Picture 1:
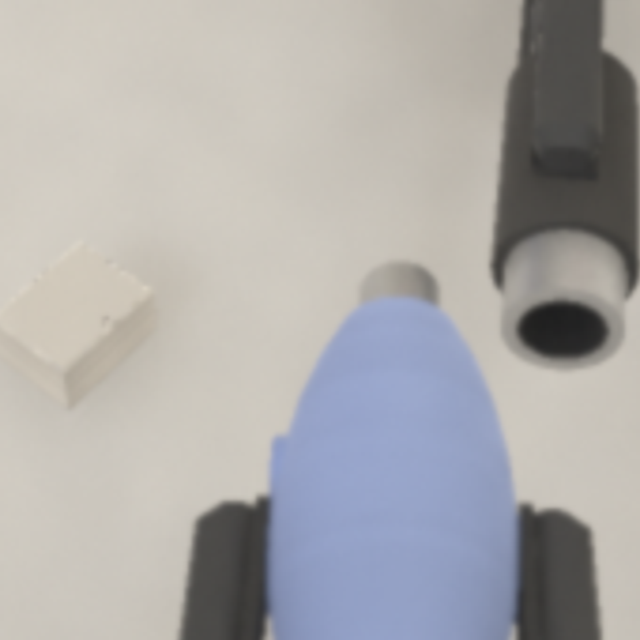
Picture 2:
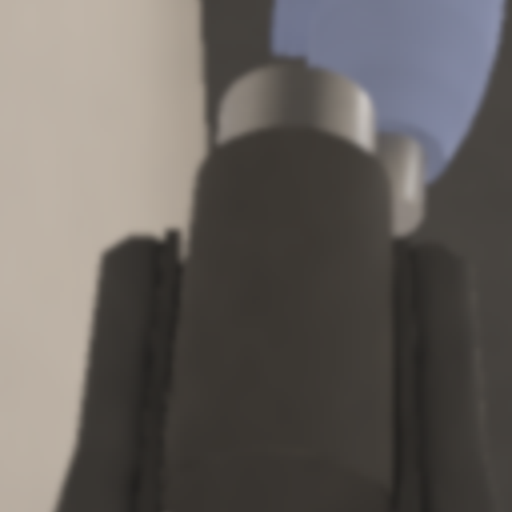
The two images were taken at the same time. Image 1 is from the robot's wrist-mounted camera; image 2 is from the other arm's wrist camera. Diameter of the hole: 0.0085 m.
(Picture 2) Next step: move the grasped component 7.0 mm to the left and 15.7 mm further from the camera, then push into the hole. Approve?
No. That move goes the wrong way. Tilt the grasped component's back end 6 degrees to the left and 5 degrees further from the camera, pivoting on its leading end. Move the grasped component 7.0 mm to the left and 15.7 mm nearer to the camera. Then slide it straight in.
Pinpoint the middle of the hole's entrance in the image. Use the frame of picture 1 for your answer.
[562, 330]
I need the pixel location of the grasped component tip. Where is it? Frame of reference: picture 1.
[399, 289]
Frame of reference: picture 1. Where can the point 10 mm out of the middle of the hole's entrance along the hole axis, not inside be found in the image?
[558, 412]
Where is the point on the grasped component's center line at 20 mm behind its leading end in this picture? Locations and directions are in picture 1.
[395, 454]
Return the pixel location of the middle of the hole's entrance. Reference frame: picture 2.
[297, 118]
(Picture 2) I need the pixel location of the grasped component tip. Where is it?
[379, 215]
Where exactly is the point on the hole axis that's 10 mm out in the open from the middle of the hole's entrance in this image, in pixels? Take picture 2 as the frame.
[302, 32]
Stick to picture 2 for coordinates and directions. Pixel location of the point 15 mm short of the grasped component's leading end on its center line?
[395, 86]
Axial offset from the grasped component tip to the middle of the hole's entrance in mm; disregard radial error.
3.2 mm
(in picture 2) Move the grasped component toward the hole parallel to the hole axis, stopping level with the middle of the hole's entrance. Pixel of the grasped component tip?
[378, 243]
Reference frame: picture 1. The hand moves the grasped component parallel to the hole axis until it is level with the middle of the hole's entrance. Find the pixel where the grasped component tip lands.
[403, 264]
